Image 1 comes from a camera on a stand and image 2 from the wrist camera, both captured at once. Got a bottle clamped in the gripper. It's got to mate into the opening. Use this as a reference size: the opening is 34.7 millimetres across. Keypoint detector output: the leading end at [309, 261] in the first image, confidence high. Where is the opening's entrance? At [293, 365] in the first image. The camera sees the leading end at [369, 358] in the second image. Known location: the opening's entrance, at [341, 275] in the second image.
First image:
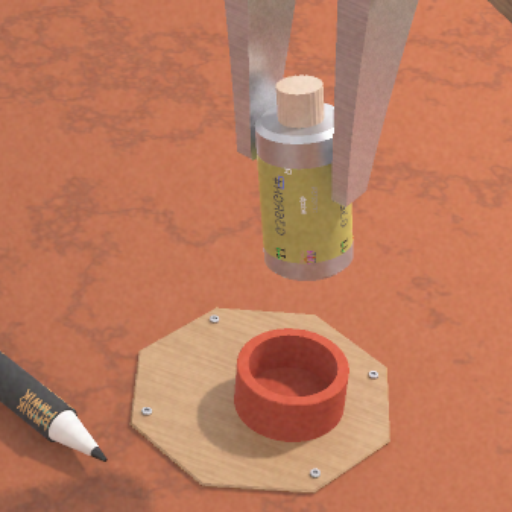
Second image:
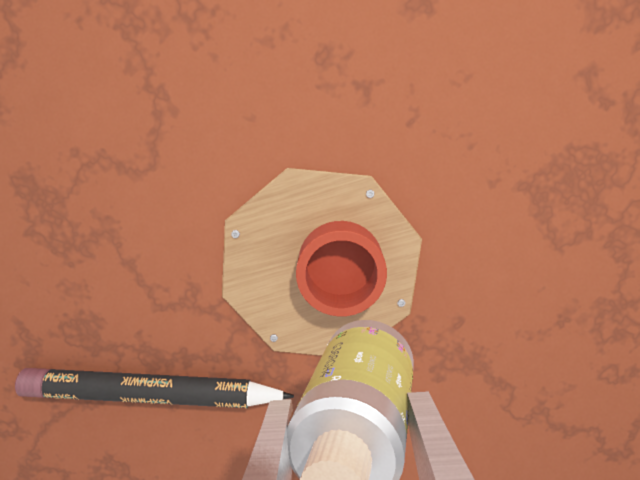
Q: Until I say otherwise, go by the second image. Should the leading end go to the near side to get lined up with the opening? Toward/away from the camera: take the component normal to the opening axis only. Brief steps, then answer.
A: The second image: leading end at [369, 358], opening at [341, 275]
The first image: leading end at [309, 261], opening at [293, 365]
Let g be the gap along the axis, d the offset away from the second image's camera, and s the offset to the right in the second image
s ≈ 7.5 mm
In the second image it looks 30.8 mm out along the axis: 0.35 g + 0.94 d - 0.04 s = 30.8
In the first image it looks 37.2 mm out along the axis: 0.73 g - 0.6 d - 0.33 s = 37.2
Solving: g = 62.4 mm, d = 9.8 mm
=> yes
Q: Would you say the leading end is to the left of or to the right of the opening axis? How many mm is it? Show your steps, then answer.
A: Leading end at [369, 358], opening at [341, 275]
Gap along the axis ≈ 62.5 mm
Pushed straight in, it lands at [359, 292]
Its miss has a component of 15.7 px right
Scale that way ≈ 2.08 px/mm
Offset = 15.7 / 2.08 = 7.5 mm
=> right, 7.5 mm
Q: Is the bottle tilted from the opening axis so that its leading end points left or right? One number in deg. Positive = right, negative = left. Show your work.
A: Leading end at [369, 358]
50 mm back along its center line: [345, 444]
If it were straight, that would be at [384, 454]
The difference has a component of 37.9 px left
At about 3.77 px/mm, that's 37.9 / 3.77 = 10.1 mm
Its tail end leans asin(10.1 / 50) = 12° that way, so its leading end points right
=> 12
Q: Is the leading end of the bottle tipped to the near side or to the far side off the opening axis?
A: far side
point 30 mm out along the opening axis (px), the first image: [299, 307]
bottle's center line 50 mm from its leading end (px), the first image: [302, 132]
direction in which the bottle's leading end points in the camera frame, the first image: [0.04, 0.83, 0.55]
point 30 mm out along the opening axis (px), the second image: [343, 299]
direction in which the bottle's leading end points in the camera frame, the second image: [0.22, -0.23, 0.95]
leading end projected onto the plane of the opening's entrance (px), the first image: [295, 388]
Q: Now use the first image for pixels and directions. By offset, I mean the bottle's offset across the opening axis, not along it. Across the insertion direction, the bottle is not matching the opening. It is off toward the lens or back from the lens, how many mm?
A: Toward the lens, 12.5 mm.
